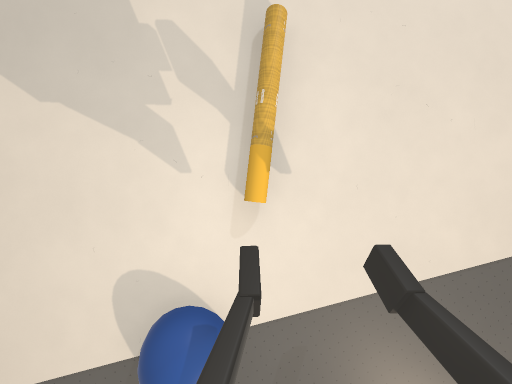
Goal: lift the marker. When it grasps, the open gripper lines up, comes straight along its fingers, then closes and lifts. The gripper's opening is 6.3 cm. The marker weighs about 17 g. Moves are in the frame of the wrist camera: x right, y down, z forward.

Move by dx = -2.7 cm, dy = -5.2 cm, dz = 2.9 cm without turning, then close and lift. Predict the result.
It's held firmly, and lifts cleanly.
